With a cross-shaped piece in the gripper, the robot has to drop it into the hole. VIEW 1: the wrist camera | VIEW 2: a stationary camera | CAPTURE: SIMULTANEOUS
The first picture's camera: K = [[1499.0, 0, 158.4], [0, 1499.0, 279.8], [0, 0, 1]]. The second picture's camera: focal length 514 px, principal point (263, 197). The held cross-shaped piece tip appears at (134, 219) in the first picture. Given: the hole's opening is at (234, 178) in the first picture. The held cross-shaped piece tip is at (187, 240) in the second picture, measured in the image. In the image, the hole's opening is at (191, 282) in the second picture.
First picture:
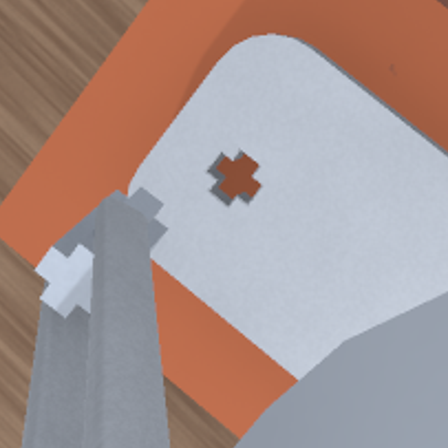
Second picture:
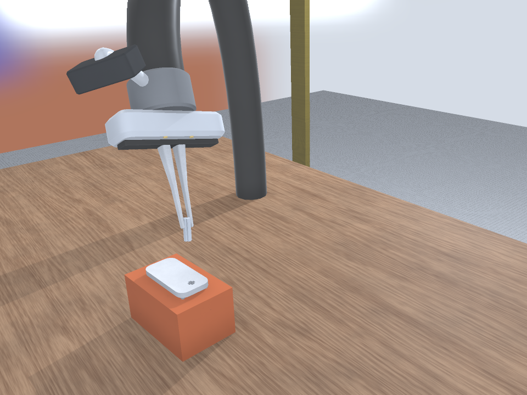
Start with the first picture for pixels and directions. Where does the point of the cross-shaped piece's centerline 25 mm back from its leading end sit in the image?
(75, 277)

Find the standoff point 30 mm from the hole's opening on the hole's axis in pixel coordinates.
(188, 195)

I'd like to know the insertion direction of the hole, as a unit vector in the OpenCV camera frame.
[0.26, -0.14, 0.95]

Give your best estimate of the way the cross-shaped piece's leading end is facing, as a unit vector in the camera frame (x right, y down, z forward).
[0.24, -0.29, 0.93]

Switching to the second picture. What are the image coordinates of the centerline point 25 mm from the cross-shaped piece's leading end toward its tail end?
(186, 219)

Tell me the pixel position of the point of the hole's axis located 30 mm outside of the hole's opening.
(188, 260)

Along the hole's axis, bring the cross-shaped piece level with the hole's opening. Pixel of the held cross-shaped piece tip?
(192, 282)

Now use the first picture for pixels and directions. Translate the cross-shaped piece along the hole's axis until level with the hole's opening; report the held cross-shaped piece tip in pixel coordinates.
(229, 183)

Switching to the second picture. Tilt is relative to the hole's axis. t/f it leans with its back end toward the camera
false

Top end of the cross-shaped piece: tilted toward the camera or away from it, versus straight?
Away

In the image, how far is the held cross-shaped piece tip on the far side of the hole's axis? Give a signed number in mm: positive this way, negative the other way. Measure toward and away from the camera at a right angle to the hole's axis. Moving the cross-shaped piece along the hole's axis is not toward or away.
0.6
